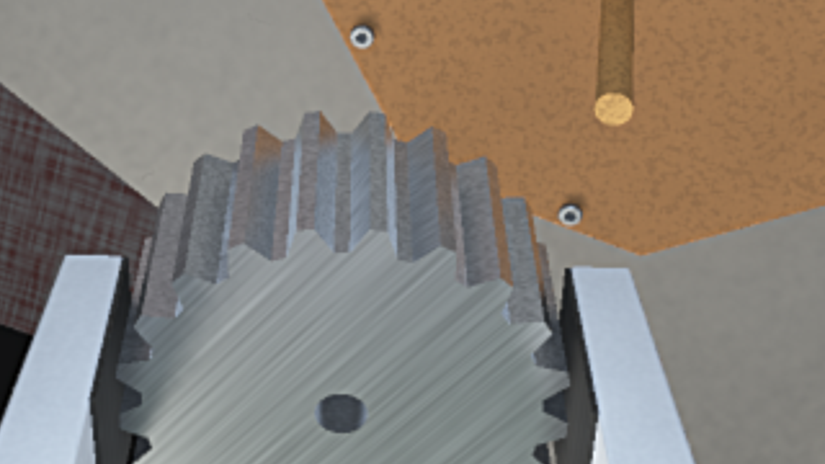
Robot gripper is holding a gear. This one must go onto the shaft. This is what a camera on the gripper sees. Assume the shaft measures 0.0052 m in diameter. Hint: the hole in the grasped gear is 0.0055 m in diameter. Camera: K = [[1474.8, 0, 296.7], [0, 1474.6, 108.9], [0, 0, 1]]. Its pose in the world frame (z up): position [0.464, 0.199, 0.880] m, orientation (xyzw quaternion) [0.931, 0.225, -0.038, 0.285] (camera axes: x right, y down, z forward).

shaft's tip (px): (613, 109)
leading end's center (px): (344, 284)
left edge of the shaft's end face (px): (594, 106)
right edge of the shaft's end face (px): (632, 112)
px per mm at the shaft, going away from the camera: 6.2
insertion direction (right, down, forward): [0.20, -0.51, 0.83]
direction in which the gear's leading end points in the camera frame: [0.04, -0.52, 0.86]
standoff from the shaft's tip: 47 mm
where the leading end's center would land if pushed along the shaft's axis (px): (401, 80)
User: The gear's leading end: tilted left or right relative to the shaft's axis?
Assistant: left
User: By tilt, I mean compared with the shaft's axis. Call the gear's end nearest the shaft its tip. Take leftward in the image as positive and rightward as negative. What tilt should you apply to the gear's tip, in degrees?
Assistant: -9°
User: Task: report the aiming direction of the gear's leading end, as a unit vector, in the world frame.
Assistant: [-0.14, -0.07, -0.99]
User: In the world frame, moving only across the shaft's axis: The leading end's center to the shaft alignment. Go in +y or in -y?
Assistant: +y
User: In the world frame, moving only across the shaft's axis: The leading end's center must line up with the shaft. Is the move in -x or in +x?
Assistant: +x
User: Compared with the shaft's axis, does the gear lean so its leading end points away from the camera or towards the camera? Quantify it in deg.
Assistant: away, 1 degree
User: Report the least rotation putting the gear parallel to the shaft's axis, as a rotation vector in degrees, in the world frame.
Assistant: [4, -8, 0]
